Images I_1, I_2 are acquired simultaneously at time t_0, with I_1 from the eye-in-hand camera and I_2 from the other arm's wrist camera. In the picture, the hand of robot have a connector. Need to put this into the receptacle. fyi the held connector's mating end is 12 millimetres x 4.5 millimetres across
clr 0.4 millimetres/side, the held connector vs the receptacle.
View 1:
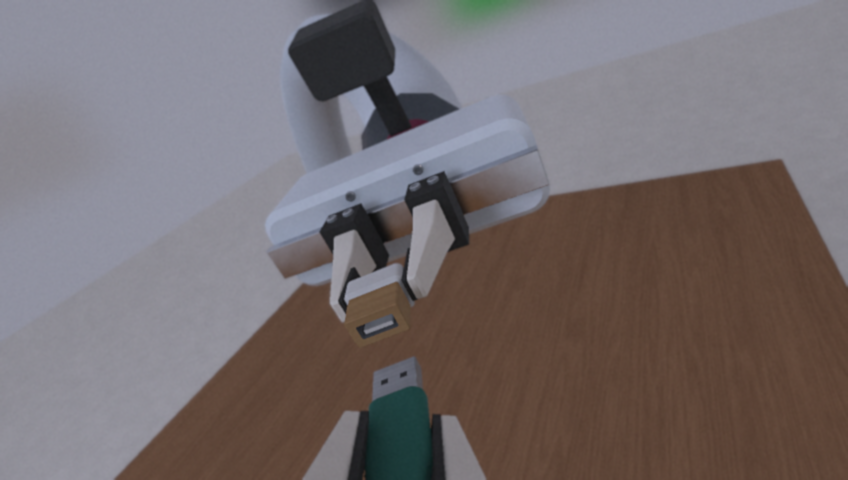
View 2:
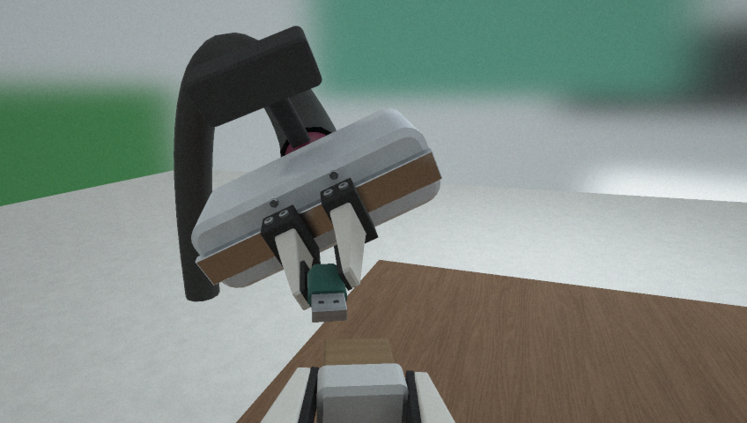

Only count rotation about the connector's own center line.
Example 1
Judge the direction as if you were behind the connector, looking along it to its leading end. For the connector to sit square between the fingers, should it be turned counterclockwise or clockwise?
Clockwise
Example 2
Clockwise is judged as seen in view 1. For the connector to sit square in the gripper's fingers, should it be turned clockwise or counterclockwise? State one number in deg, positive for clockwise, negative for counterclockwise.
26
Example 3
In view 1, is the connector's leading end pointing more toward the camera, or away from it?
Away
